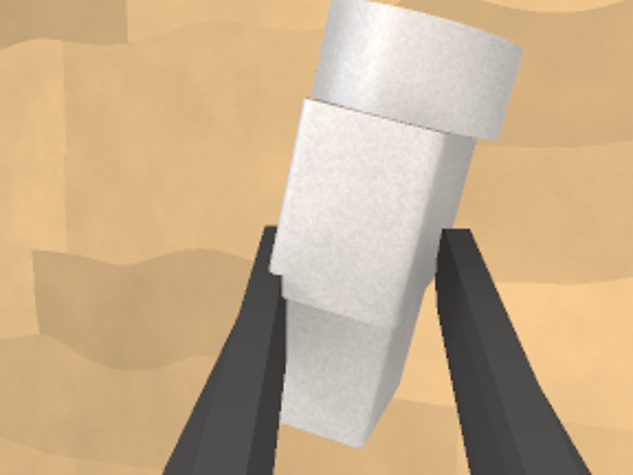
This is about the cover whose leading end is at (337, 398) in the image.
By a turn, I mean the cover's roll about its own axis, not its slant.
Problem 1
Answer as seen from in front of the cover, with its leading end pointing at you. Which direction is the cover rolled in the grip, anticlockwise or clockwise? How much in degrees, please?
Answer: 15.6° anticlockwise

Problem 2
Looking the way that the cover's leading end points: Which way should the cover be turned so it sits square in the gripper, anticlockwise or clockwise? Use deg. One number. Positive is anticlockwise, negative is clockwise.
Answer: 15.6
